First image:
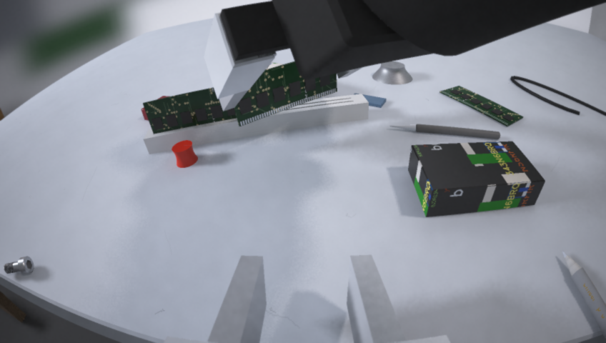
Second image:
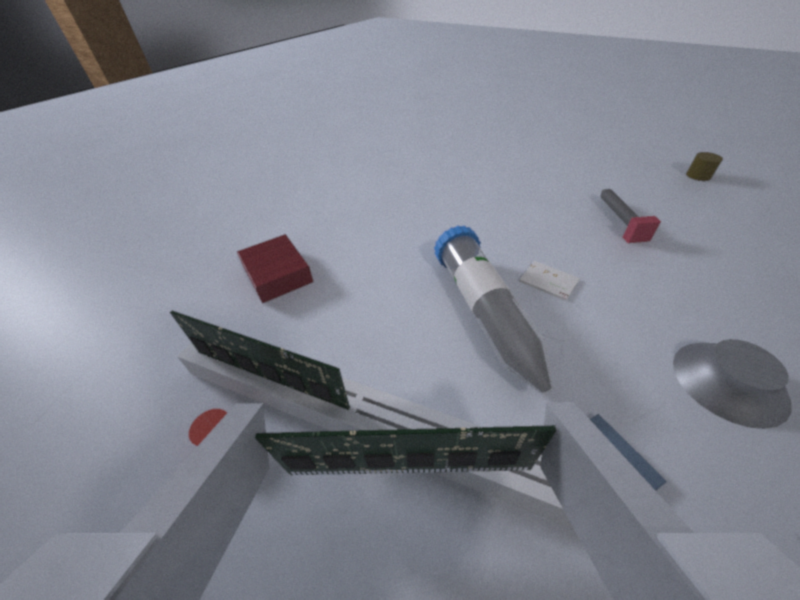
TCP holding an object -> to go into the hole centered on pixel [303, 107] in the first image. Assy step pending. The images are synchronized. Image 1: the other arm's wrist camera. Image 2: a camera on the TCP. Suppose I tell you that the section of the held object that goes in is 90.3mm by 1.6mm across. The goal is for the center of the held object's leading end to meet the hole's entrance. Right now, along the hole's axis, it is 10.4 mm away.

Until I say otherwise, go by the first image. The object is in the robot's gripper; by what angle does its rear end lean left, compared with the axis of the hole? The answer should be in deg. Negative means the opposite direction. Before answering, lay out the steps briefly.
Bottom at [291, 107]
30 mm back along its center line: [286, 73]
If it were straight, that would be at [286, 72]
The difference has a component of 0.2 px left
At about 1.32 px/mm, that's 0.2 / 1.32 = 0.2 mm
Its rear end leans asin(0.2 / 30) = 0° that way
Answer: 0
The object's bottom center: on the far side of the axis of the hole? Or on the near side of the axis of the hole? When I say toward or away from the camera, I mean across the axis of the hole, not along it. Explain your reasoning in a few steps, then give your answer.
The first image: bottom at [291, 107], hole at [303, 107]
The second image: bottom at [408, 470], hole at [451, 446]
Let g be the gap along the axis, d the offset away from the first image's camera, and s the offset to the right in the first image
s ≈ -10.5 mm
In the first image it looks 0.9 mm out along the axis: 0.91 g + 0.42 d + 0.01 s = 0.9
In the second image it looks -11.8 mm out along the axis: 0.39 g + 0.9 d - 0.19 s = -11.8
Solving: g = 10.2 mm, d = -19.8 mm
Answer: near side
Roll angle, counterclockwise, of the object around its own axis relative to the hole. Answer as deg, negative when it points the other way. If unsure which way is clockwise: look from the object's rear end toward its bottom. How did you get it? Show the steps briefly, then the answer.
Across its bottom, its midline runs from [241, 125] to [334, 92]
Matched to the hole, that would run from [238, 116] to [342, 100]
So it's rolled about 22° counterclockwise
Answer: 22
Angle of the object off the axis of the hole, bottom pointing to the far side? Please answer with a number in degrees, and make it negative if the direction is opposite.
3
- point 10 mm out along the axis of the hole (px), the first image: [302, 96]
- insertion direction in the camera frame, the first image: [0.09, 0.79, 0.60]
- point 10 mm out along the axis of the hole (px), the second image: [453, 436]
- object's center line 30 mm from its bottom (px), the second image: [403, 440]
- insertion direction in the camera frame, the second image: [0.04, 0.70, 0.71]
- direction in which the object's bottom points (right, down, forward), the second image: [0.06, 0.67, 0.74]
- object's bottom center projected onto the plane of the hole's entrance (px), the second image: [408, 480]
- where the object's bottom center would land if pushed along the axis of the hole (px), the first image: [292, 118]
